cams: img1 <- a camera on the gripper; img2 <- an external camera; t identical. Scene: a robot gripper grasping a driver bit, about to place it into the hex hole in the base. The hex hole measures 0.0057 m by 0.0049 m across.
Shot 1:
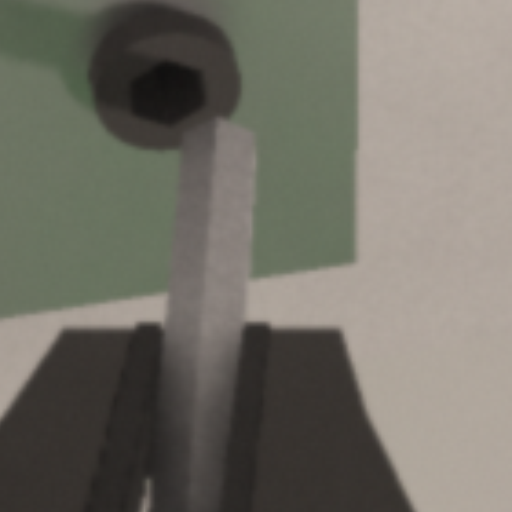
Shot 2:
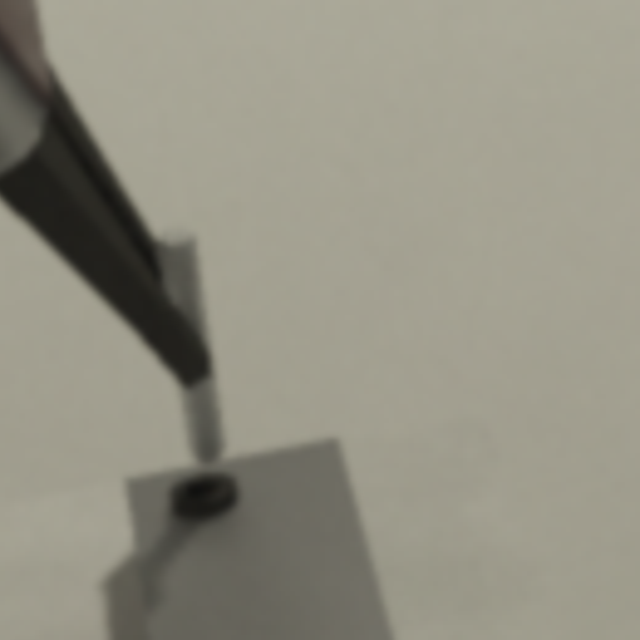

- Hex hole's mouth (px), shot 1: [168, 93]
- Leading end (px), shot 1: [219, 145]
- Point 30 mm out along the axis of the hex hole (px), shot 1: [256, 440]
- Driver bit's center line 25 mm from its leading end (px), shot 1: [197, 443]
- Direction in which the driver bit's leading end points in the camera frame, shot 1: [-0.01, -0.70, 0.72]
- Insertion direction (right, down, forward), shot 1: [-0.23, -0.68, 0.69]
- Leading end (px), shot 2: [208, 453]
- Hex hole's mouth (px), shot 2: [202, 488]
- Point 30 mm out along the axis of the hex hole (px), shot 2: [174, 298]
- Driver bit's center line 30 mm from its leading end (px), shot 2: [183, 286]
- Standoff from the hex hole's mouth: 4.0 mm
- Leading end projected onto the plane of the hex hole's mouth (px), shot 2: [211, 478]
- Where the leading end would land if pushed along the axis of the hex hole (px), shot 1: [209, 106]
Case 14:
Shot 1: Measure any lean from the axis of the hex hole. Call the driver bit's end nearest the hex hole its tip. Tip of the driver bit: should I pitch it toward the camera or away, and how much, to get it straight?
Toward, 2°
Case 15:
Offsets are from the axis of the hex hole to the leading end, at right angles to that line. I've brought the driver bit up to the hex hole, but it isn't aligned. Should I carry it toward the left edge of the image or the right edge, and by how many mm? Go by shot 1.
The left edge, 2.3 mm
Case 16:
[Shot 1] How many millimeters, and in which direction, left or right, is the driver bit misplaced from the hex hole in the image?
2.3 mm, right
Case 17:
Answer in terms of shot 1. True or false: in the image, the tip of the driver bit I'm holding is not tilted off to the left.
True
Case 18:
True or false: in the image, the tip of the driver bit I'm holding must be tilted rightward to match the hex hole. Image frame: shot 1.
False
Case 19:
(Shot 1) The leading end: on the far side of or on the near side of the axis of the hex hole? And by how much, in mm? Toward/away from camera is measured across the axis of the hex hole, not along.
Far side, 1.9 mm
